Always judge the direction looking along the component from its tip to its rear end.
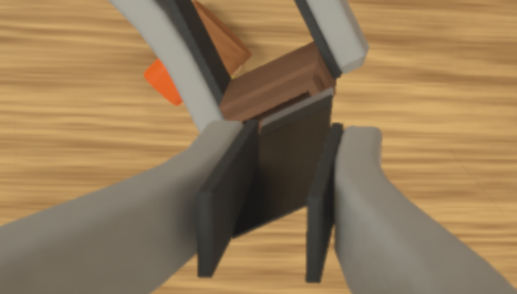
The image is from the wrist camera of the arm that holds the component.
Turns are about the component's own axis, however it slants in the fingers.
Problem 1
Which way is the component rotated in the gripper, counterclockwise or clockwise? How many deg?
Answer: clockwise, 27°
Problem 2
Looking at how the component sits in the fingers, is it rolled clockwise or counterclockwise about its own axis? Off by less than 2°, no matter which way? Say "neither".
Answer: clockwise
